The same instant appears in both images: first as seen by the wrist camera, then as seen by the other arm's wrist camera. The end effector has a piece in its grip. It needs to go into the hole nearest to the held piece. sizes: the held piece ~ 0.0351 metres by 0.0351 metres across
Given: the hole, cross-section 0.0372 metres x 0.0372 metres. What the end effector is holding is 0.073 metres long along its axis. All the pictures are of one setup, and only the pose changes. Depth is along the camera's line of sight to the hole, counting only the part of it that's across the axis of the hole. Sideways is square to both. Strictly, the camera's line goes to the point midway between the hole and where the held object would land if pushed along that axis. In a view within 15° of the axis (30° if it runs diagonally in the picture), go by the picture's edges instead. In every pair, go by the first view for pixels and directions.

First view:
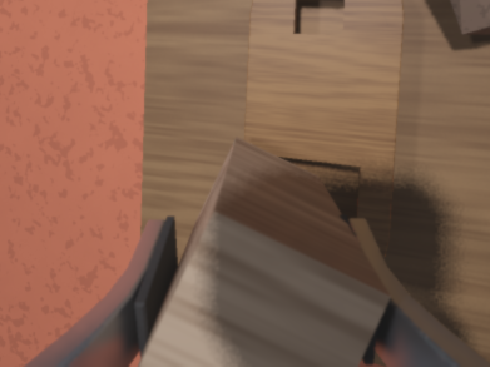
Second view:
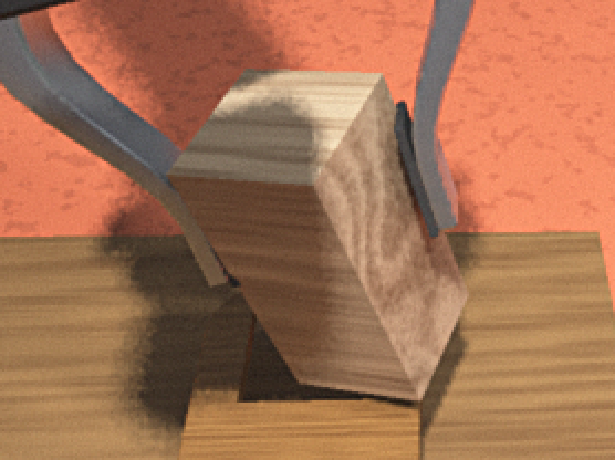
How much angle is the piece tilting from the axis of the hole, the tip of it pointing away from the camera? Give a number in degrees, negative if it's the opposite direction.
+9
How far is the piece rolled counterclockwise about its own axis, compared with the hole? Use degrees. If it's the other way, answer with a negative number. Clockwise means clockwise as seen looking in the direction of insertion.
-22
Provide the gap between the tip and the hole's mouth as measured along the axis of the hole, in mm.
7.1 mm

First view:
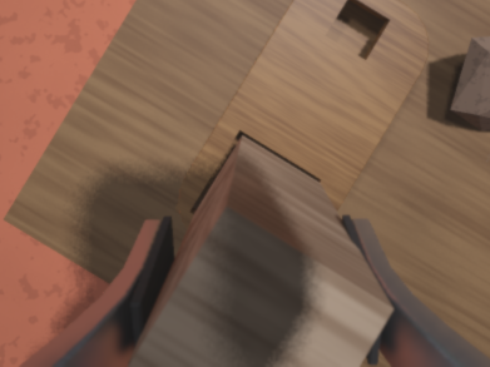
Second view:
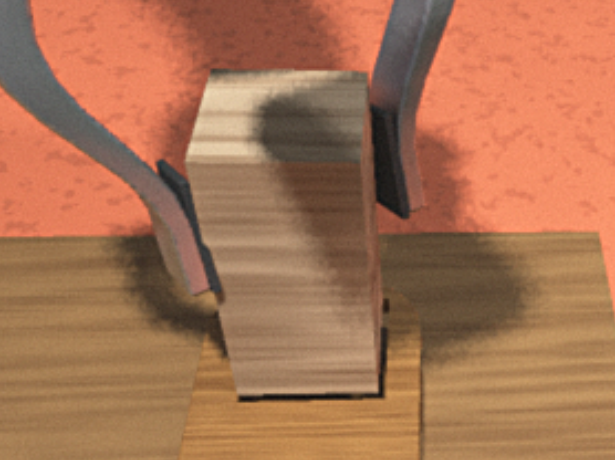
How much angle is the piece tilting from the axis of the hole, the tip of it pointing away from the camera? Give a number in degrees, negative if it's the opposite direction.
0
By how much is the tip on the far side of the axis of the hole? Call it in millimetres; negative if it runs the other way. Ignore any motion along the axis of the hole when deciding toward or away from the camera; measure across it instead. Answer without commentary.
+0.4
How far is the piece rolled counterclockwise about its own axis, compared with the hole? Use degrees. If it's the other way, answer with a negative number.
0
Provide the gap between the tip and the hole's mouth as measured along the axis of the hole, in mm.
1.8 mm

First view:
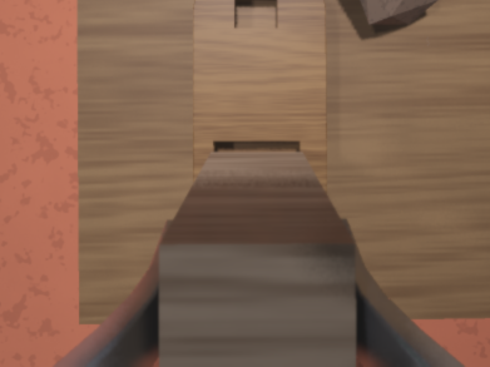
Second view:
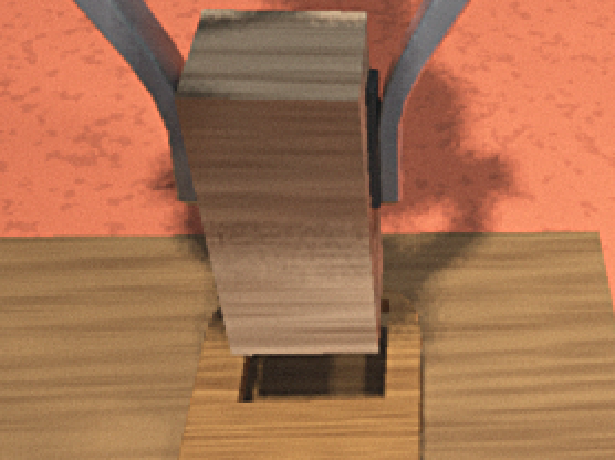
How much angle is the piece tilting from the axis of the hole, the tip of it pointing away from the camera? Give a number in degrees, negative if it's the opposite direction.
0
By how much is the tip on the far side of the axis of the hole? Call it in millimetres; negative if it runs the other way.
0.0
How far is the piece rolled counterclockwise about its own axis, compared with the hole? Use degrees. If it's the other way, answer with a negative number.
0
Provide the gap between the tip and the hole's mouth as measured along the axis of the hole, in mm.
16.6 mm

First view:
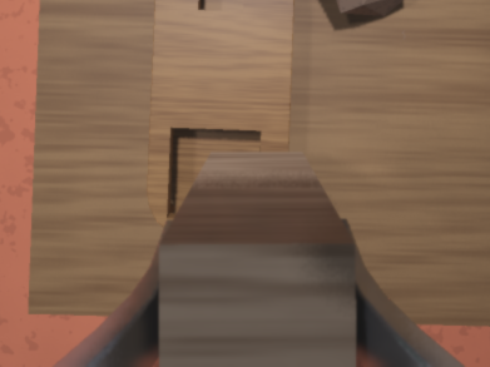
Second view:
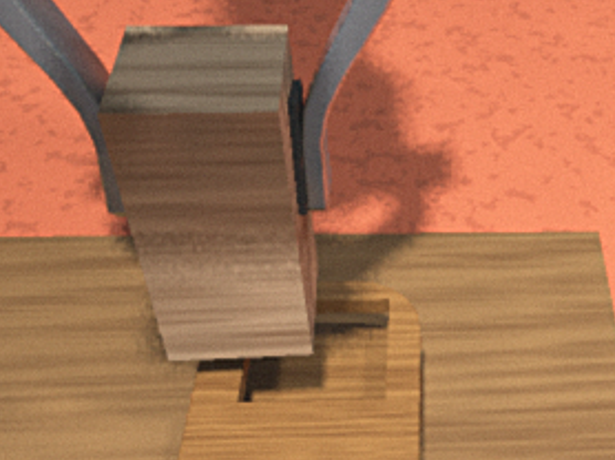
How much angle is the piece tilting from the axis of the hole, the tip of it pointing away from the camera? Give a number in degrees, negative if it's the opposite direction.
0
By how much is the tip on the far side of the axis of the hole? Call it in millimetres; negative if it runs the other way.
+2.9
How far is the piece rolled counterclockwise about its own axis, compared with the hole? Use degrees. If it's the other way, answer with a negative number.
+2
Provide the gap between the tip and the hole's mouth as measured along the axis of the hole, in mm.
9.5 mm

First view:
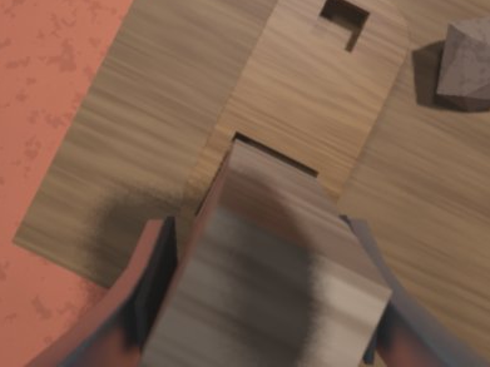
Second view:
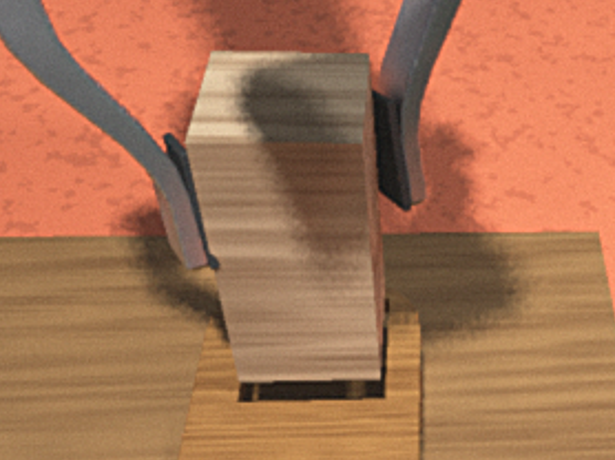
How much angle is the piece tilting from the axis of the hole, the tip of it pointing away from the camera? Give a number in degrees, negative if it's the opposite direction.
0
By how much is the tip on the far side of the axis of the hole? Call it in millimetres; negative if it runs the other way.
+0.8
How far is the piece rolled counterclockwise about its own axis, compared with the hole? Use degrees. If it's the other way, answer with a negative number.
0
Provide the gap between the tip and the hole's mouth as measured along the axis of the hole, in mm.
5.7 mm

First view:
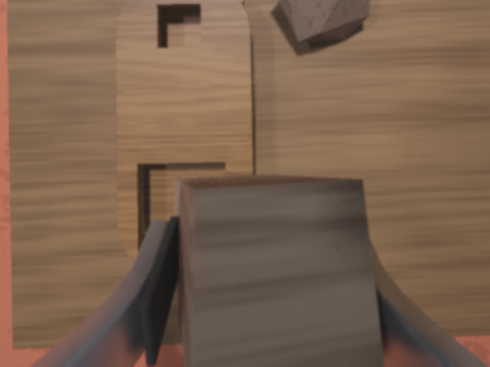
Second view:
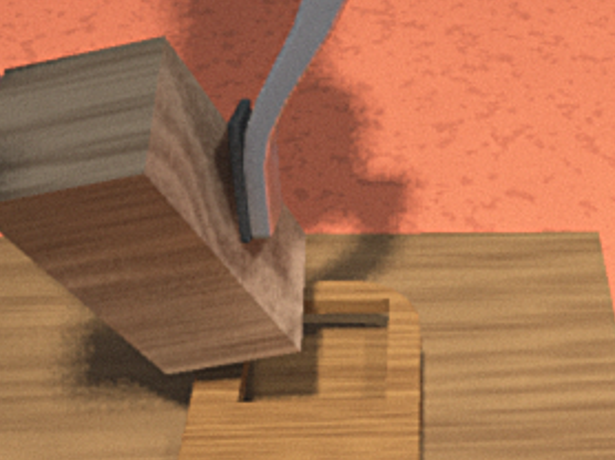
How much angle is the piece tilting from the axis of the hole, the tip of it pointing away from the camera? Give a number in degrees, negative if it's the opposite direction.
+20
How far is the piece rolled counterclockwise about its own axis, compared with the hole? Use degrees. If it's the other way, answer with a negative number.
-1
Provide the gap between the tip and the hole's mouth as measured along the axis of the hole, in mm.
16.6 mm
